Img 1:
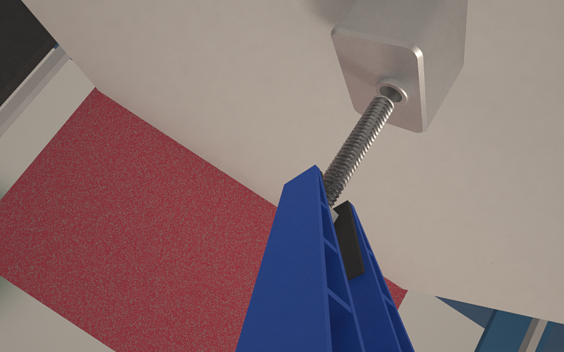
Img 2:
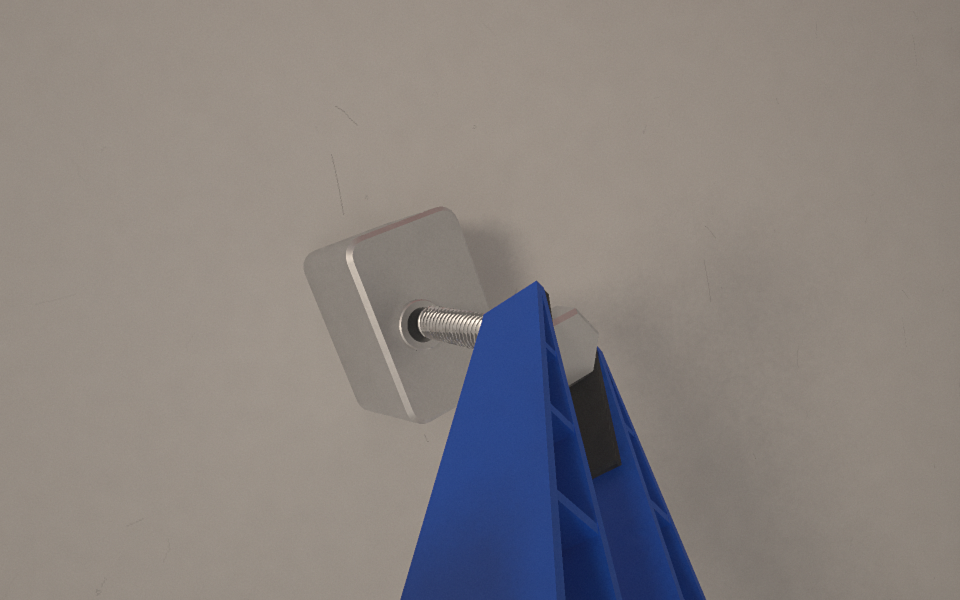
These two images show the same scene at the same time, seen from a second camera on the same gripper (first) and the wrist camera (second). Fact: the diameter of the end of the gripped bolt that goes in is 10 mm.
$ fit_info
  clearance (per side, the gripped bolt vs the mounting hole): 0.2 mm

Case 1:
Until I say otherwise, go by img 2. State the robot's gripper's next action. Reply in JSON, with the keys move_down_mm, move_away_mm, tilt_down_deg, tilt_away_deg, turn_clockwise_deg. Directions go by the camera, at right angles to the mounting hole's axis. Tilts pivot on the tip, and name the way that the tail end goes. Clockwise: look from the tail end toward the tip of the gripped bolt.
{"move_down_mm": 0.7, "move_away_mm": -0.6, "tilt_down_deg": -6, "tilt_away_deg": -1, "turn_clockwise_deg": 0}
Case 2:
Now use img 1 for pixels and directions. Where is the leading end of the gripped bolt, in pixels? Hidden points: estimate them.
(383, 102)
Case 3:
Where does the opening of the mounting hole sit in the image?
(390, 94)
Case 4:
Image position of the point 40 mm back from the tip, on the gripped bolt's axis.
(337, 176)
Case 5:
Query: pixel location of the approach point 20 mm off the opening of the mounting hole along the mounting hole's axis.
(367, 131)
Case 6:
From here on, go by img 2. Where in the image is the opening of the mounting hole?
(423, 324)
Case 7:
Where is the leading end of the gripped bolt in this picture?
(432, 322)
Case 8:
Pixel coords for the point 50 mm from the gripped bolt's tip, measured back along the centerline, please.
(537, 343)
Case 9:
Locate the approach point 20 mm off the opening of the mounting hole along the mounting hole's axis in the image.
(457, 324)
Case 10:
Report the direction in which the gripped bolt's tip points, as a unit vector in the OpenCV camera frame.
[-0.54, -0.07, 0.84]
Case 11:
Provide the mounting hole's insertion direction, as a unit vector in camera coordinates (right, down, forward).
[-0.53, 0.04, 0.84]
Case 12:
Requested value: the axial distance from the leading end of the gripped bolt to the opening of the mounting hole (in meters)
0.005 m
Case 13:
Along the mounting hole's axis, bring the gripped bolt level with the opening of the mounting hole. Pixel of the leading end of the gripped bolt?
(424, 322)
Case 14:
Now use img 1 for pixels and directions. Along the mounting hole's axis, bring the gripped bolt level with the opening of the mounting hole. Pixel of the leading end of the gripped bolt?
(389, 94)
